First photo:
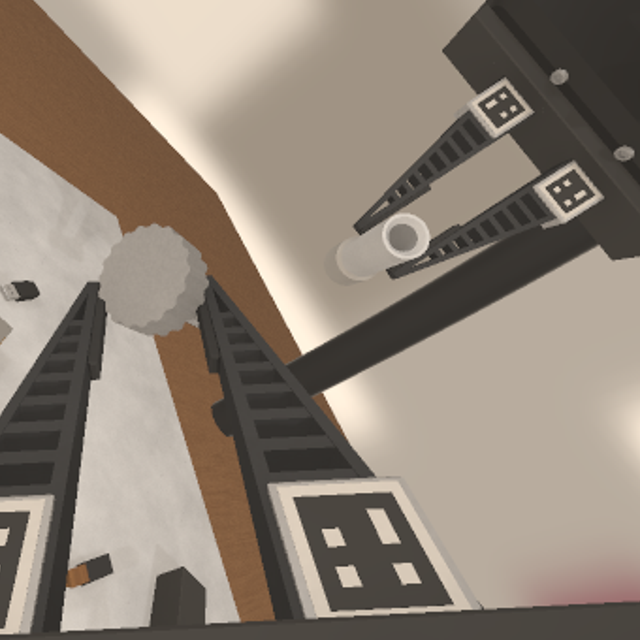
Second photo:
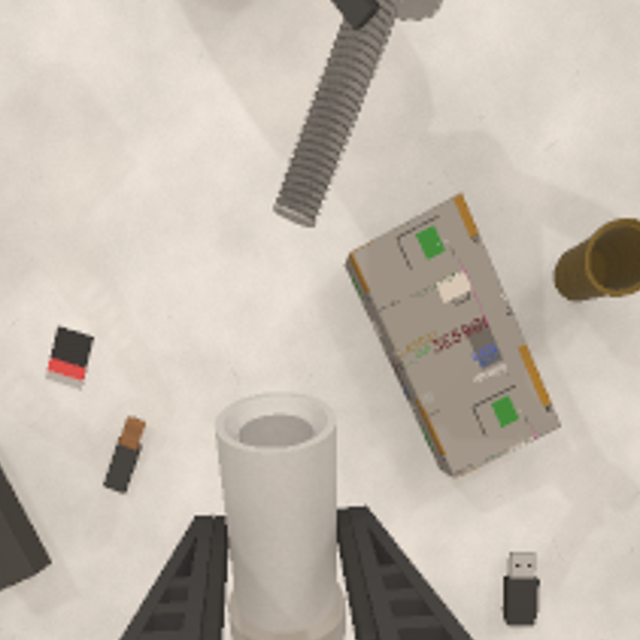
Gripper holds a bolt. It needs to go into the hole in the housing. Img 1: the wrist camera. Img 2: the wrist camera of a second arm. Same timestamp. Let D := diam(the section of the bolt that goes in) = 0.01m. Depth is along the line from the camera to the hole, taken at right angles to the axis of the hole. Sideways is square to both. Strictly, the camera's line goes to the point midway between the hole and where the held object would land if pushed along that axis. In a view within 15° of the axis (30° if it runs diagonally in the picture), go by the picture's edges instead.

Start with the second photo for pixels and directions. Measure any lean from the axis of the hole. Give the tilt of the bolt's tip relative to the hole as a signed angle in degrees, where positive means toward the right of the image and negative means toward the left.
-25°

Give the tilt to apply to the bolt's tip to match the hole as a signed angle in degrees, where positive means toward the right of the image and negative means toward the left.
+25°

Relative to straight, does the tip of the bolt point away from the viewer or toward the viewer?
toward

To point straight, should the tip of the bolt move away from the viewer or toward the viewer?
away

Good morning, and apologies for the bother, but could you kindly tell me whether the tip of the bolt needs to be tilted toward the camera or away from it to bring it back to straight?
Away

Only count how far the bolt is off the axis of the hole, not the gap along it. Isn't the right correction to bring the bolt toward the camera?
Yes

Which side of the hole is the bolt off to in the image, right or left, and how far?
Right, 4.4 mm

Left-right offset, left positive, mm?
-4.4 mm

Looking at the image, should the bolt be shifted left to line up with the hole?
Yes
